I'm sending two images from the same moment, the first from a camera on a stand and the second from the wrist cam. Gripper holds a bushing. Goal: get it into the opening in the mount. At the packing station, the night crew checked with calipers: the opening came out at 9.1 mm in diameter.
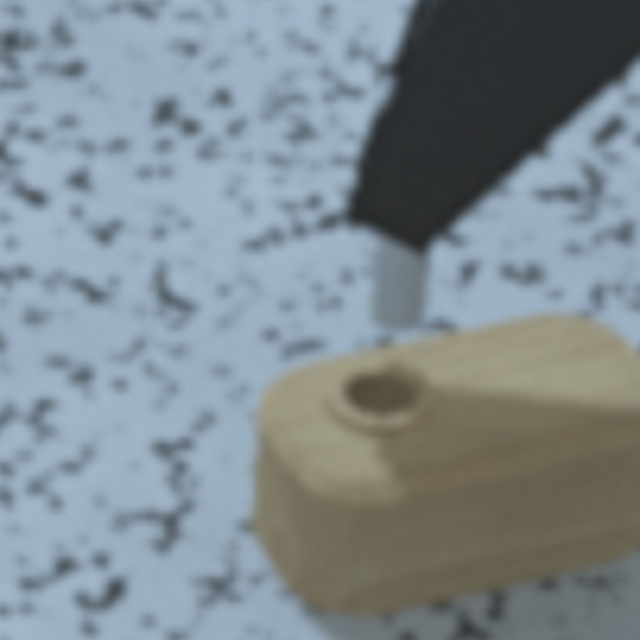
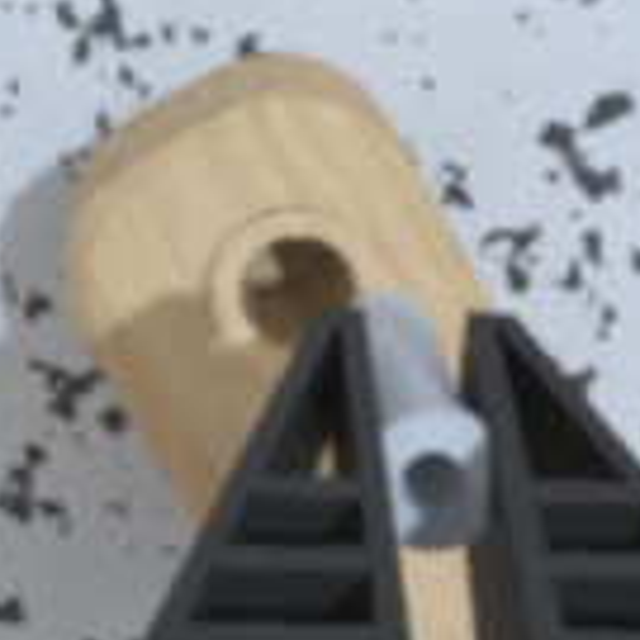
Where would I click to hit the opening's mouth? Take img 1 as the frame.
(380, 392)
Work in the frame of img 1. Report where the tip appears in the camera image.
(397, 316)
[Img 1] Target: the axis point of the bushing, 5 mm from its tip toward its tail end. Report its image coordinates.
(400, 283)
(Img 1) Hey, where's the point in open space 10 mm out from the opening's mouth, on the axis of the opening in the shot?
(386, 325)
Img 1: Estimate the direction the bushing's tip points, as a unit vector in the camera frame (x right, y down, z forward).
[-0.02, 0.70, 0.71]
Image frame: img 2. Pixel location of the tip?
(386, 333)
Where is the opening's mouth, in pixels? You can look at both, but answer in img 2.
(297, 294)
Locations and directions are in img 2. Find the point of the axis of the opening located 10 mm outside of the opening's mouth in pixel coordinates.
(305, 333)
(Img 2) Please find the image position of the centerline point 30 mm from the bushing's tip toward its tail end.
(430, 475)
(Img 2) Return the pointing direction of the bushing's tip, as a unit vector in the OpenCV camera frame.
[0.01, -0.17, 0.99]
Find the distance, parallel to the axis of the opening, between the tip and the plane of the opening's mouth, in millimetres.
7.1 mm
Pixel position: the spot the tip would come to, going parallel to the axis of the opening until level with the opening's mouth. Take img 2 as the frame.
(377, 306)
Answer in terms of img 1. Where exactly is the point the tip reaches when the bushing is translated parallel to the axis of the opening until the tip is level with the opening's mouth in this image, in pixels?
(393, 363)
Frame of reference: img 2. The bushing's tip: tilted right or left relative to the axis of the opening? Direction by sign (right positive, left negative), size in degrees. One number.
0
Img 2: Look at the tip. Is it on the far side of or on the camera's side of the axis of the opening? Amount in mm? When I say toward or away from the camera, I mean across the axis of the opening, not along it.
far side, 2.5 mm
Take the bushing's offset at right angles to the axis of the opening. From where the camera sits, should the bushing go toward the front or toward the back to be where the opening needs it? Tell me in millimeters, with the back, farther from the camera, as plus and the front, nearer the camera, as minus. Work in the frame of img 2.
-2.5 mm
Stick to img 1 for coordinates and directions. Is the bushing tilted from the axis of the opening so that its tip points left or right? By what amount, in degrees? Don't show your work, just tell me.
0°
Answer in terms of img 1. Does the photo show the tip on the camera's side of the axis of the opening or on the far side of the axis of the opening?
far side
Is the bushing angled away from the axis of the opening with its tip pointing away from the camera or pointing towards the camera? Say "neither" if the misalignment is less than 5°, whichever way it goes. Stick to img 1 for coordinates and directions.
neither
